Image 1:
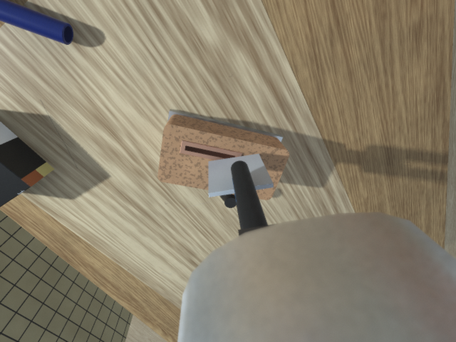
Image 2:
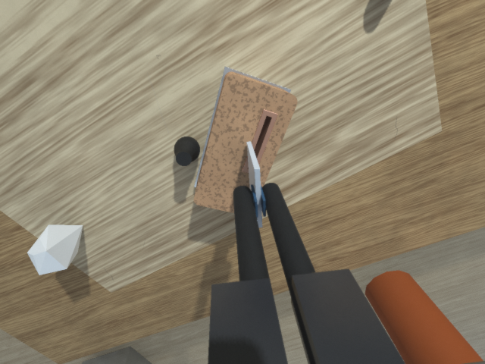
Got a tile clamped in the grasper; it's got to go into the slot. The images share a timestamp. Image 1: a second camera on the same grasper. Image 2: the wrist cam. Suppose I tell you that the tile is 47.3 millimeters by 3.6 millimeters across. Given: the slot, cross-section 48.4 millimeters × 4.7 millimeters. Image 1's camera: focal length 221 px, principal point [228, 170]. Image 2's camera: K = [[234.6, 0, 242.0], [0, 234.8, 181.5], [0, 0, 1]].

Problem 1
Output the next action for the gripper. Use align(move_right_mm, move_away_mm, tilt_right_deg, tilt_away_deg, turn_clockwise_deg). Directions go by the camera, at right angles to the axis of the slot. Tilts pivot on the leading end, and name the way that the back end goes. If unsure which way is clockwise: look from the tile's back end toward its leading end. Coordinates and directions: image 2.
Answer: align(13.1, -17.1, 0, 0, 22)
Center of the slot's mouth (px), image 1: [211, 153]
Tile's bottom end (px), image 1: [233, 159]
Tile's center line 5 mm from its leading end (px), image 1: [234, 161]
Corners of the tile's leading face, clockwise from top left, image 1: [208, 161], [258, 153], [259, 156], [209, 164]
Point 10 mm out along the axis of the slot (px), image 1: [211, 157]
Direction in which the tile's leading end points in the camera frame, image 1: [-0.07, -0.47, 0.88]
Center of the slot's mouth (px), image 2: [259, 144]
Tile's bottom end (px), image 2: [250, 167]
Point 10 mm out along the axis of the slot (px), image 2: [260, 148]
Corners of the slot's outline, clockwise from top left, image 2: [266, 115], [272, 117], [252, 170], [247, 168]
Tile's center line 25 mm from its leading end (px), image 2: [253, 180]
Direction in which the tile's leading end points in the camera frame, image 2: [-0.08, -0.47, 0.88]
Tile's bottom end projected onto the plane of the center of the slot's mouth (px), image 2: [250, 166]
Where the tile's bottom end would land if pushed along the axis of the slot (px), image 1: [233, 158]
